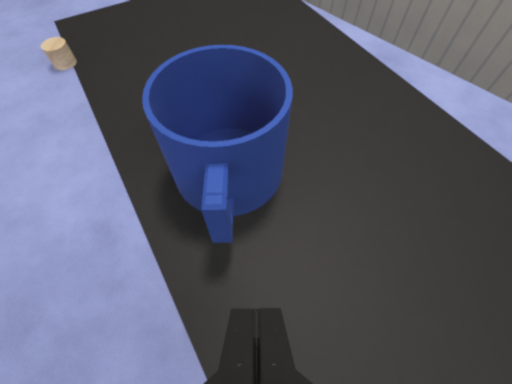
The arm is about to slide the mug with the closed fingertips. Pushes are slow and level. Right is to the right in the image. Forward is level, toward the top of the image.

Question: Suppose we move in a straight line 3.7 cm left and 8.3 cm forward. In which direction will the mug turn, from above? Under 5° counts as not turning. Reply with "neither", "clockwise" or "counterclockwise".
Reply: clockwise

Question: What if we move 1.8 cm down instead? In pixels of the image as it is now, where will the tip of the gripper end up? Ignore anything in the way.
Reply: (256, 337)

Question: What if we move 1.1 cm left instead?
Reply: (228, 332)

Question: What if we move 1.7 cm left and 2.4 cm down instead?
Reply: (221, 338)

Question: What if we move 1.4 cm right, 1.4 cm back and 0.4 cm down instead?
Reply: (290, 373)

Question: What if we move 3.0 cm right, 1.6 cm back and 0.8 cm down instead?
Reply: (330, 378)

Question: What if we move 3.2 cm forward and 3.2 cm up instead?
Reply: (256, 227)

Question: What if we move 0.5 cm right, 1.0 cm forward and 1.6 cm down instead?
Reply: (267, 312)
